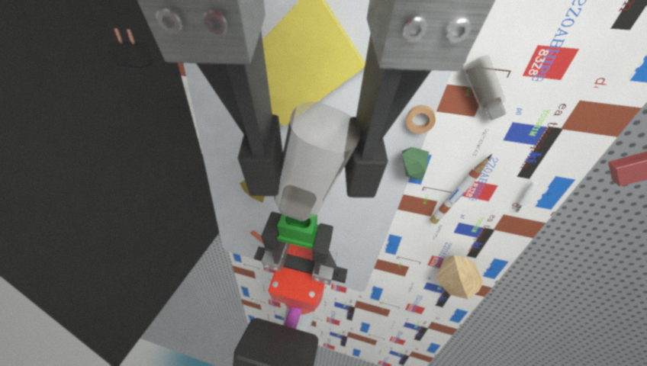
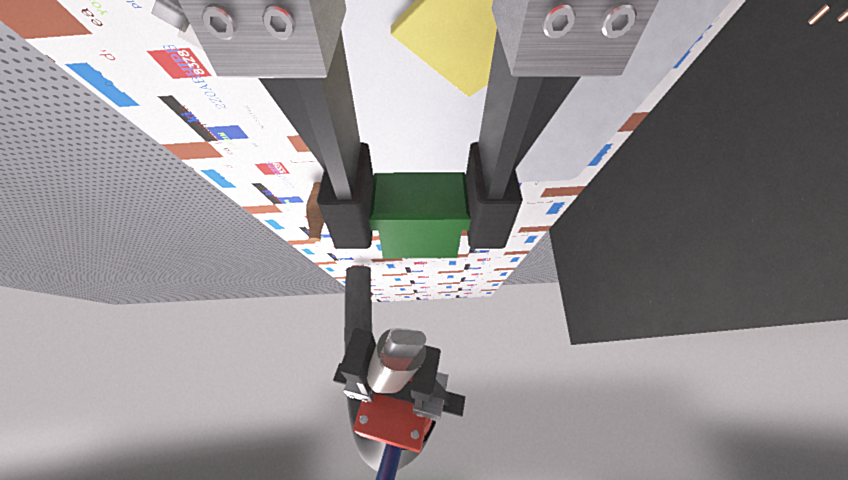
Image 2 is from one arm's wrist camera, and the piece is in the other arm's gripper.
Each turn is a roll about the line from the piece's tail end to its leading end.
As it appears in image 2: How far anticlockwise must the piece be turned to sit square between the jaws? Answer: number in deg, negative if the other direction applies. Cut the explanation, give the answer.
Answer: -15
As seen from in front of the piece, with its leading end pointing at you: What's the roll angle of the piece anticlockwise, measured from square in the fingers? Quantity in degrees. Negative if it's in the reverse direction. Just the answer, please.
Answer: 15
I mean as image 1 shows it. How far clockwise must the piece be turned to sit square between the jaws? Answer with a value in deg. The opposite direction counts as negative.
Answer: -15
